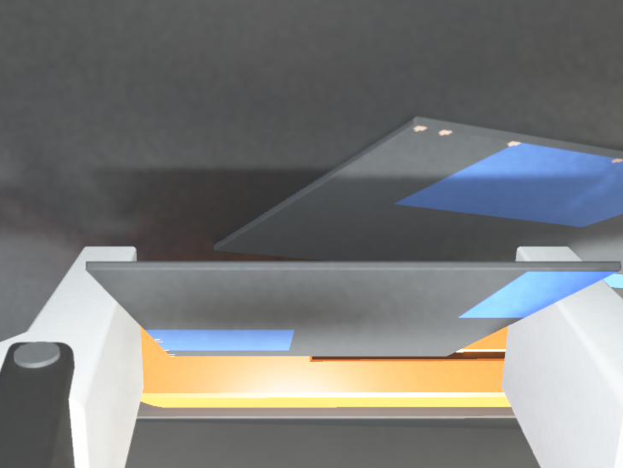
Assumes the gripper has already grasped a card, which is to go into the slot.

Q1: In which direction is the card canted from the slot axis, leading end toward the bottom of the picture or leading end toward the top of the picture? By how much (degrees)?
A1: 0 deg
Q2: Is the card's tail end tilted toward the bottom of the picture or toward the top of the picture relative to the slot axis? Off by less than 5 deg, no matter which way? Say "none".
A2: none
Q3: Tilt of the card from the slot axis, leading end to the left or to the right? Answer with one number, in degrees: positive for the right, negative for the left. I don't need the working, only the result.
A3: -2
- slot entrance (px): x=450, y=355
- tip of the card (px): x=308, y=354
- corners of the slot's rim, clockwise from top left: x=316, y=352, x=584, y=351, x=585, y=358, x=316, y=359
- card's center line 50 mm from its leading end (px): x=327, y=317
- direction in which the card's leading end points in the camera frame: [0.00, 0.26, 0.97]
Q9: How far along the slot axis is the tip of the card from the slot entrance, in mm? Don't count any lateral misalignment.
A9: Hard to tell when looking along the axis: roughly 0 to 16 mm. A side view would settle it.
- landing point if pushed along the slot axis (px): x=308, y=355
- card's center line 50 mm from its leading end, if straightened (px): x=314, y=315
